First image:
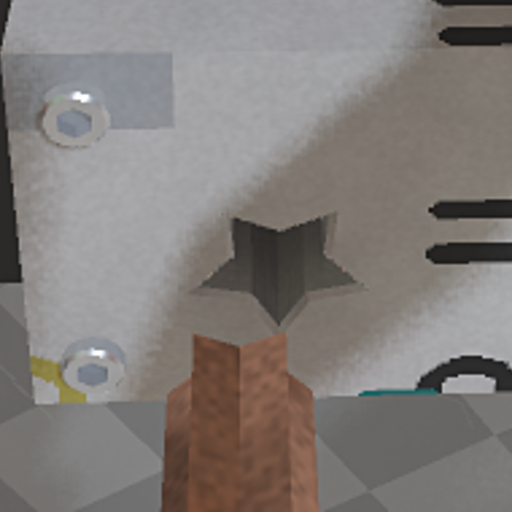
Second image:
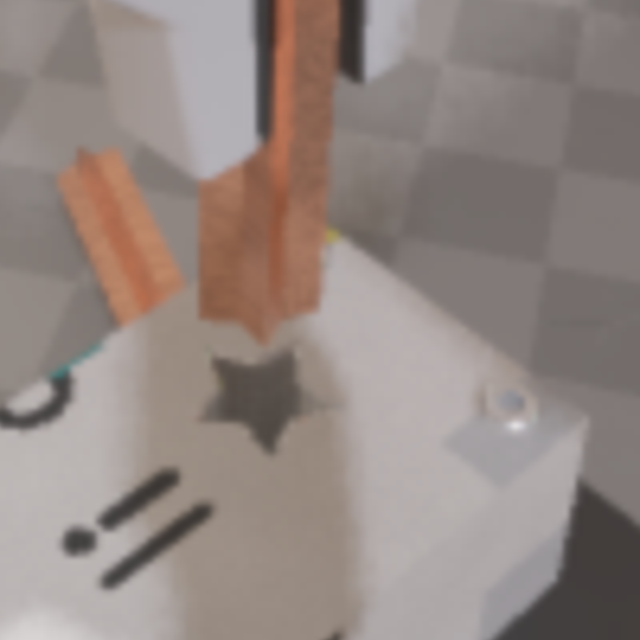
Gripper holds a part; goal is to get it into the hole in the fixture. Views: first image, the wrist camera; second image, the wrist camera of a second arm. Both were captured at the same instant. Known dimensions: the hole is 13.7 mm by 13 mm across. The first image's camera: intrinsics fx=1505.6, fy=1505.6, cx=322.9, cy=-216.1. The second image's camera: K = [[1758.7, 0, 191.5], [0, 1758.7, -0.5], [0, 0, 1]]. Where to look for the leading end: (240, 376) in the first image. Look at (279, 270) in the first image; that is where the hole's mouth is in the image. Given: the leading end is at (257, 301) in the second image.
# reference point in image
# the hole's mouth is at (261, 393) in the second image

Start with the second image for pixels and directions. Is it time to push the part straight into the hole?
No. Shift the part 1 mm right and 5 mm to the near side. Then guide it straight in.
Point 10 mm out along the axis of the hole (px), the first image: (281, 366)
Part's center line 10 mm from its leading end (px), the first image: (239, 484)
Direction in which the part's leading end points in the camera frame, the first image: [-0.05, -0.47, 0.88]
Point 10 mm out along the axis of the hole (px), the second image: (264, 322)
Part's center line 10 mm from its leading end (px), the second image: (259, 227)
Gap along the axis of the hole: 7 mm
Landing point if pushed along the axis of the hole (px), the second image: (255, 351)
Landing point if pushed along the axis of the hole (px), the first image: (240, 308)
